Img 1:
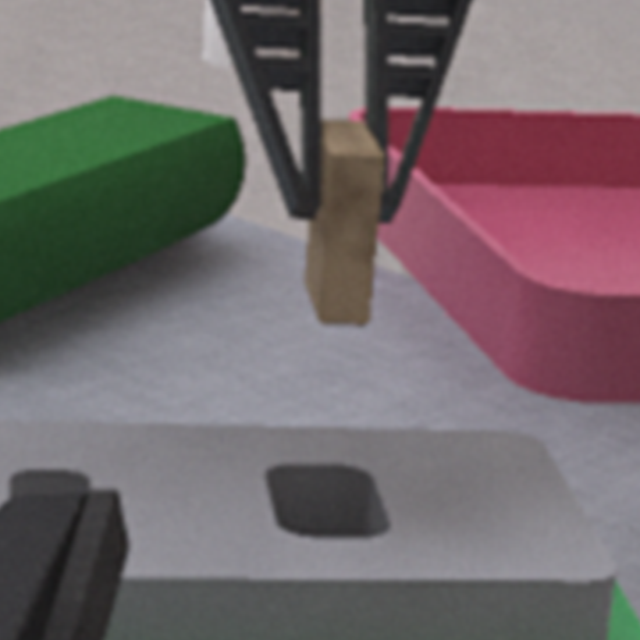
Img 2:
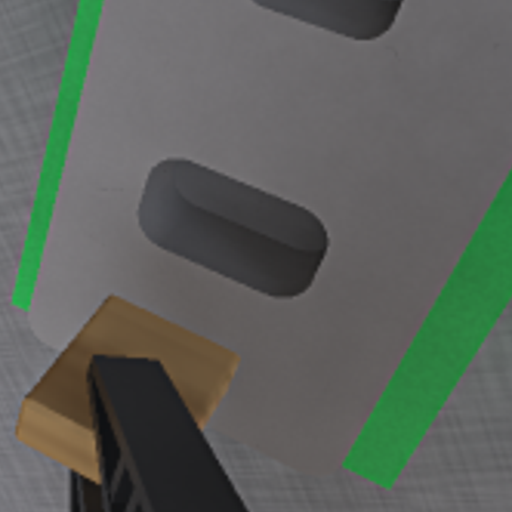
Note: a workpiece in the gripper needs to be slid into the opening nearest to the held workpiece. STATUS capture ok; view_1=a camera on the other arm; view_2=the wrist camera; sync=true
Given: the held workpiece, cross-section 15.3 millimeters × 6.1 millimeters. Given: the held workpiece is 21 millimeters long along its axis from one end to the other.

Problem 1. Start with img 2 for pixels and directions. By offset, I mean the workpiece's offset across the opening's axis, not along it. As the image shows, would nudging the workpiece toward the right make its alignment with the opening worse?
Yes

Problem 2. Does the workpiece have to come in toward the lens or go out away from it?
out

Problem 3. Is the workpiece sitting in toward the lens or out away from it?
in

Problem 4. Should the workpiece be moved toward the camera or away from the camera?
away from the camera
